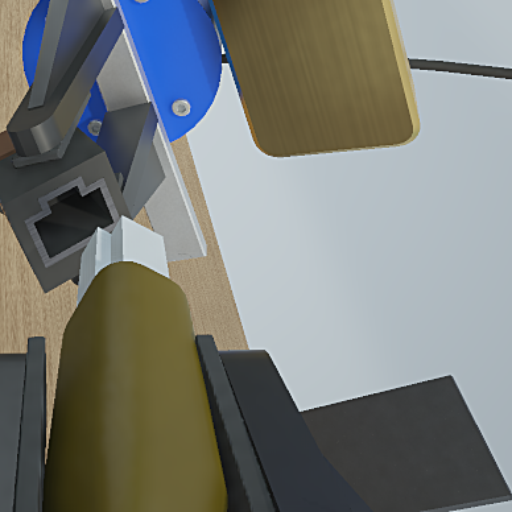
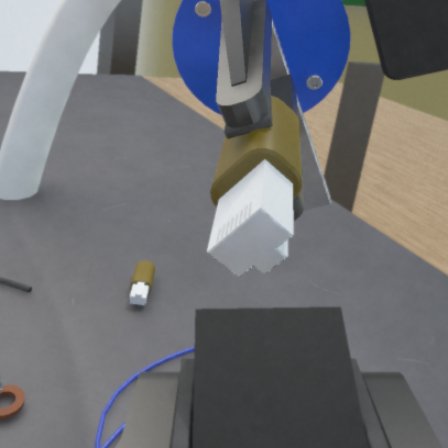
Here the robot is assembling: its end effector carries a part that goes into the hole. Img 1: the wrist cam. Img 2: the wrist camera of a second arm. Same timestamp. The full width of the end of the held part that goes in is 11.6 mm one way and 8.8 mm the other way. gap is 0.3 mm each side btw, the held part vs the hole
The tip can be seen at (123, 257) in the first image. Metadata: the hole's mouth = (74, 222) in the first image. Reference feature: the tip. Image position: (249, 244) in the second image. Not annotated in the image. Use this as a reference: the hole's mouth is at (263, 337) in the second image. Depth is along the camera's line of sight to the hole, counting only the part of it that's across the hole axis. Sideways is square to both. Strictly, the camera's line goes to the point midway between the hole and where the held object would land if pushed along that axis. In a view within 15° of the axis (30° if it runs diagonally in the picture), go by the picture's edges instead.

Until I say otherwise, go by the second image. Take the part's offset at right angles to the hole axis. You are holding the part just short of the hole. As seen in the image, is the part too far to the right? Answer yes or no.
No

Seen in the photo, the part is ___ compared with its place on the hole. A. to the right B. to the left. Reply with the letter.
B

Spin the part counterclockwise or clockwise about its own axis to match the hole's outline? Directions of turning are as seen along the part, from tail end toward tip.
clockwise

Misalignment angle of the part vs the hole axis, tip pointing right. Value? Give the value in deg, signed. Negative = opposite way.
-6

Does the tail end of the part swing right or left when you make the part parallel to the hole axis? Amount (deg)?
left, 6 degrees

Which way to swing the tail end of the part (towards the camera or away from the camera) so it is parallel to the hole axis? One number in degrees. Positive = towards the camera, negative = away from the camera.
22

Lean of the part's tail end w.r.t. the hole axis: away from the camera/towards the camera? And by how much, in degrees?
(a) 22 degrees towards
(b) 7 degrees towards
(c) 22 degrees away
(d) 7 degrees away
c

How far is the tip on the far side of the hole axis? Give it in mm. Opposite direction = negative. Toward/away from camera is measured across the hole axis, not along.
-3.0
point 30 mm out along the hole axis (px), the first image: (158, 335)
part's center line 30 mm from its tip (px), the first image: (127, 418)
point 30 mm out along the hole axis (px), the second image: (250, 165)
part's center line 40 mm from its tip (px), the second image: (262, 130)
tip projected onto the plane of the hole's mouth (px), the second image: (254, 329)
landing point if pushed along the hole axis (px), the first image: (93, 220)
